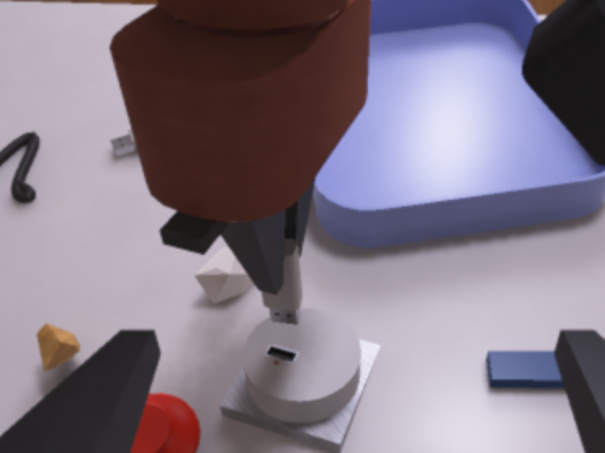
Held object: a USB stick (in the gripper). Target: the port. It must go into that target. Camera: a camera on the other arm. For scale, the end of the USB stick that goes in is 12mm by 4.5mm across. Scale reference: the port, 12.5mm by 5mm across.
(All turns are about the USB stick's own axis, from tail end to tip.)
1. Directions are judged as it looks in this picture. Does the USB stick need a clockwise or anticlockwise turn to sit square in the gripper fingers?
Clockwise
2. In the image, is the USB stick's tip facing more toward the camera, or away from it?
Away
